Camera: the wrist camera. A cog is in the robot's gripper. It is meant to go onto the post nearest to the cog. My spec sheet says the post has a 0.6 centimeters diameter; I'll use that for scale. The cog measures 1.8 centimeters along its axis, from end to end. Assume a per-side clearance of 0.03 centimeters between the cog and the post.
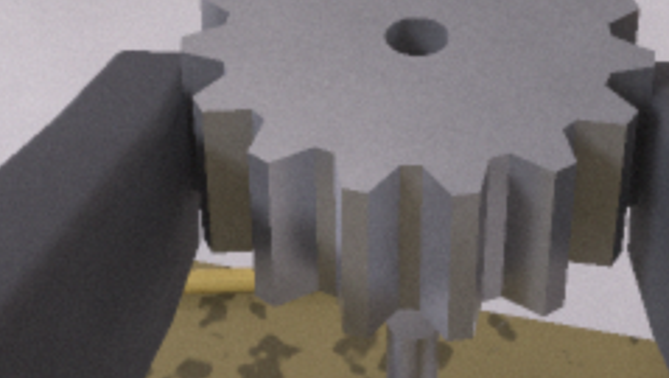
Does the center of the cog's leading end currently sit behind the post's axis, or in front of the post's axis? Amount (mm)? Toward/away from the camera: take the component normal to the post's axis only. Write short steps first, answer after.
Leading end at (414, 173), post at (412, 319)
Gap along the axis ≈ 21.4 mm
Pushed straight on, it lands at (411, 319)
Its miss has a component of 0.6 px away from the viewer
Scale that way ≈ 6.63 px/mm
Offset = 0.6 / 6.63 = 0.1 mm
Answer: behind, 0.1 mm
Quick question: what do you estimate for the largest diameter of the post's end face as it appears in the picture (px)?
53 px
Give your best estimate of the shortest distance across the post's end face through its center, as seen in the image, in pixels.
39 px
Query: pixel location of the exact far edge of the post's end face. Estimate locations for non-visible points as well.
(413, 300)
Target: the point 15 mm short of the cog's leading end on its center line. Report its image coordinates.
(416, 59)
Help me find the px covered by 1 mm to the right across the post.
8.9
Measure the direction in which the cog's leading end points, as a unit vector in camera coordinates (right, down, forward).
[-0.01, 0.85, 0.52]
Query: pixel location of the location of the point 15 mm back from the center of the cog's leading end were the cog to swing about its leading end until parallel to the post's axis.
(416, 59)
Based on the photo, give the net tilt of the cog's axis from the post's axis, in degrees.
0°
